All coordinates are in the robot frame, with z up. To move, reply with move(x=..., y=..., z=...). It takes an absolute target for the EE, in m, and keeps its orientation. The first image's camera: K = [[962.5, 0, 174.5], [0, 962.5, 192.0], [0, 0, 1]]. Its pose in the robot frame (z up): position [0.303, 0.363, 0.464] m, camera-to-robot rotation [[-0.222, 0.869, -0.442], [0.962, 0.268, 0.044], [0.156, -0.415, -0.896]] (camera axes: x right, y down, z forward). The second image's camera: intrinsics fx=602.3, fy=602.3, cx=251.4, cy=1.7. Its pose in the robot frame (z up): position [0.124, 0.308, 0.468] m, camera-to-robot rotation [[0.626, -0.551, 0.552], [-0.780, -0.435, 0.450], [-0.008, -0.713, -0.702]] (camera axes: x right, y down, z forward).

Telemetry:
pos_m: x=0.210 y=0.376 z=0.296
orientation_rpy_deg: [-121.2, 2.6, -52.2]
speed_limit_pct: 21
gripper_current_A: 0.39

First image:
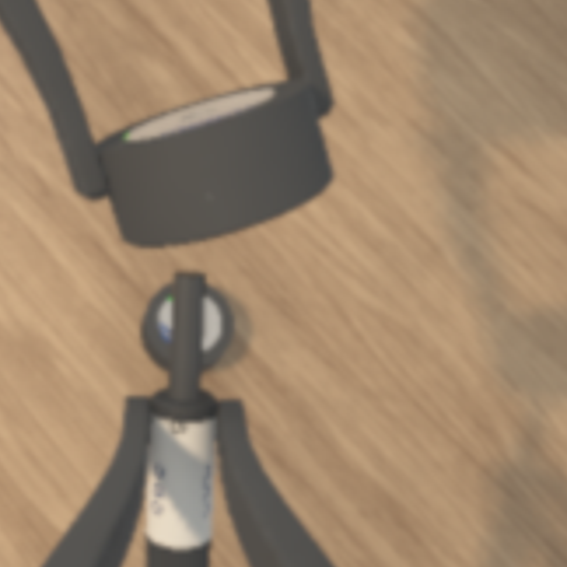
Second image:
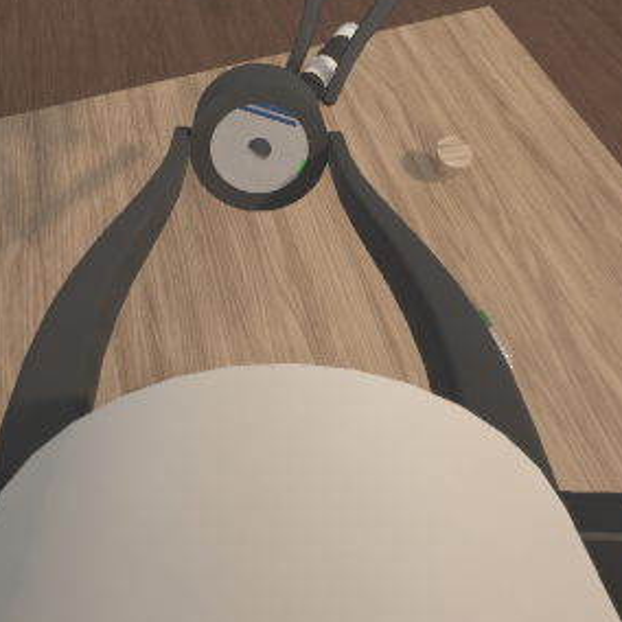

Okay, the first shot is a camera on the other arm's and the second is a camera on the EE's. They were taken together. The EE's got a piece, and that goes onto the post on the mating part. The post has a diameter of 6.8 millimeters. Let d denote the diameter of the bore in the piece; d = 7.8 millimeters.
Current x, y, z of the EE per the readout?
x=0.210 y=0.376 z=0.296
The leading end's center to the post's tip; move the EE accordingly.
move(x=0.224, y=0.372, z=0.290)
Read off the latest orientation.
[-121.2, 2.6, -52.2]
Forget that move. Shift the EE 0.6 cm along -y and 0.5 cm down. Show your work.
Now at x=0.210 y=0.376 z=0.296
Move by x=0.000 y=-0.006 z=-0.005
x: 0.210 + 0.000 = 0.210
y: 0.376 - 0.006 = 0.370
z: 0.296 - 0.005 = 0.291
Answer: move(x=0.210, y=0.370, z=0.291)
